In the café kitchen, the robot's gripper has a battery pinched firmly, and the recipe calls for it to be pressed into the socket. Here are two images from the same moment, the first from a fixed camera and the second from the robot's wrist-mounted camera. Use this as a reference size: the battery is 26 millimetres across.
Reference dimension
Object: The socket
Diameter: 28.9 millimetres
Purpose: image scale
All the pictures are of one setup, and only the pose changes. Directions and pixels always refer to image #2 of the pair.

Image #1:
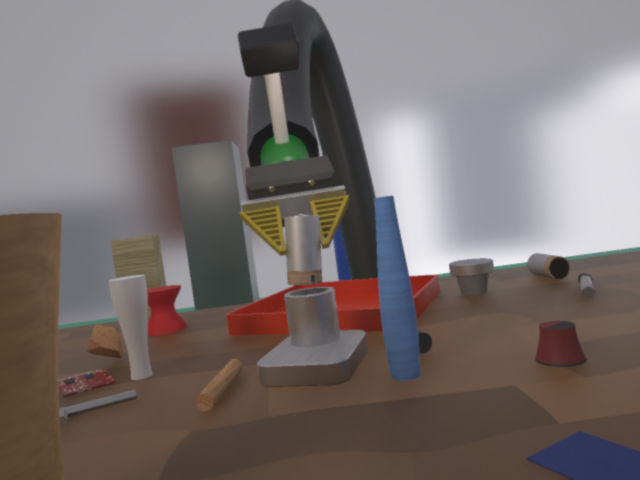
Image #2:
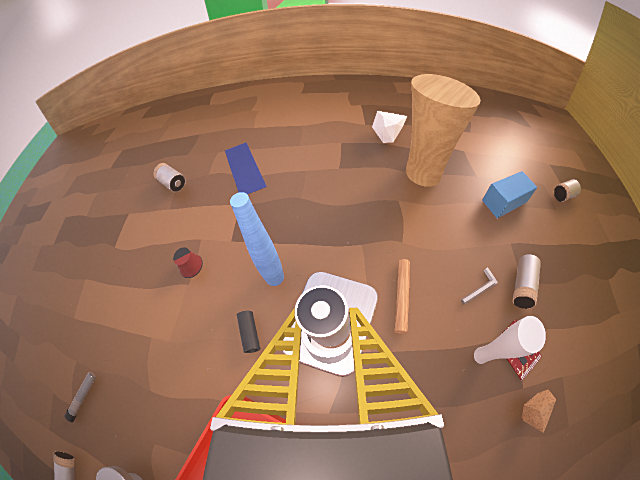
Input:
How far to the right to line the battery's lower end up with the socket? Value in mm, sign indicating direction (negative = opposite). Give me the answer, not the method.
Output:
-2.3

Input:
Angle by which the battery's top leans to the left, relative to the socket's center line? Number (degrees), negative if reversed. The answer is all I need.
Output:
+5

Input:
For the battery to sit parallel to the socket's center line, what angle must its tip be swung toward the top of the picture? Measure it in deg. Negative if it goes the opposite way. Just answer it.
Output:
-3
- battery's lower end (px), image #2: (331, 329)

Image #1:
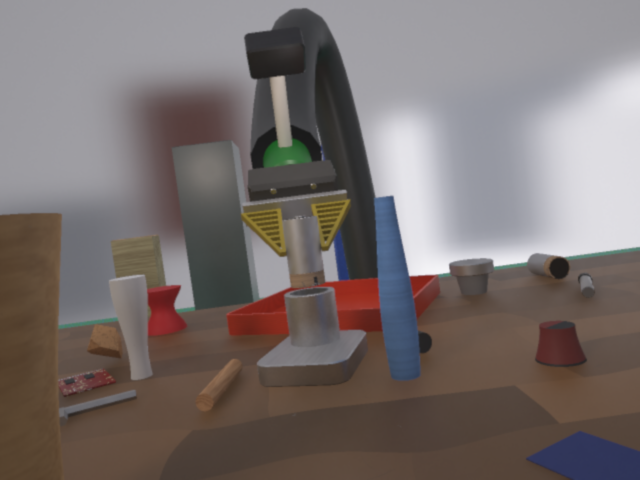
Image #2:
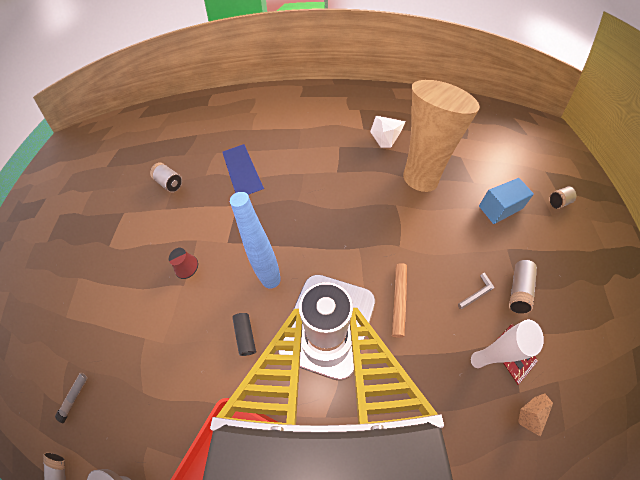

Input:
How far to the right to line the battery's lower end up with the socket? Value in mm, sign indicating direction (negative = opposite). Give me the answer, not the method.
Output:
0.0

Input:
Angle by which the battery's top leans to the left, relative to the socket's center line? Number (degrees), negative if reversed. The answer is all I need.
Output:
0

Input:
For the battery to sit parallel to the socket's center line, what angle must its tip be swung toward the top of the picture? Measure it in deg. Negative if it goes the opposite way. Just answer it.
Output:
0
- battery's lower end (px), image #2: (326, 331)

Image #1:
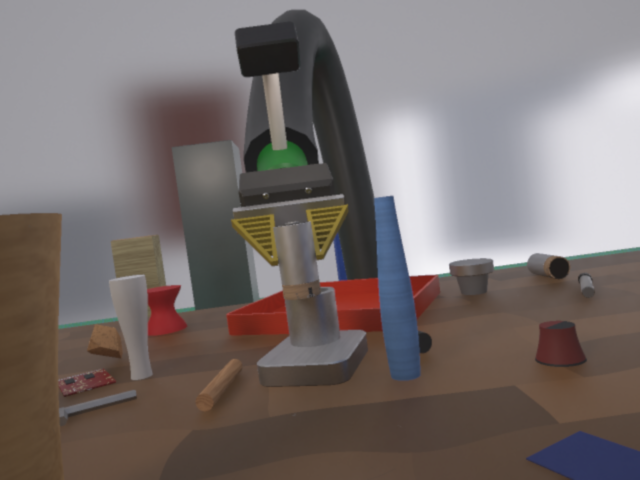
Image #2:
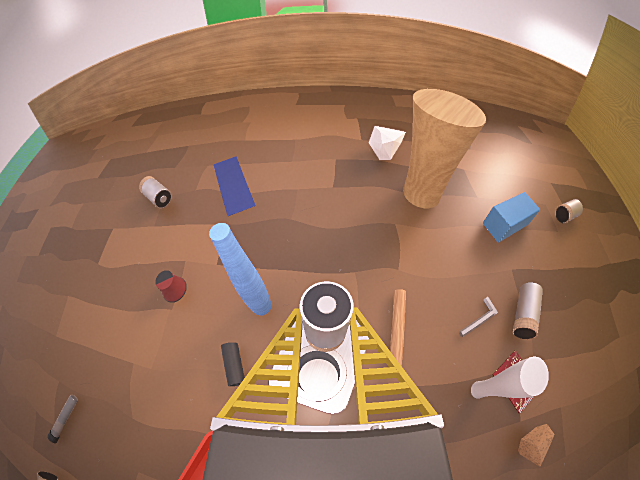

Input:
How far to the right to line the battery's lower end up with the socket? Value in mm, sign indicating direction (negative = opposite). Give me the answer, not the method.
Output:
-5.5

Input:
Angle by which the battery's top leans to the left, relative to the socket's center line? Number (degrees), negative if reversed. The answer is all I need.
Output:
-1

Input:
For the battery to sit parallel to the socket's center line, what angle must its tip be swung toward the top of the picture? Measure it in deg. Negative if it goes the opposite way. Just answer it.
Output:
0
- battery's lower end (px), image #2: (325, 332)
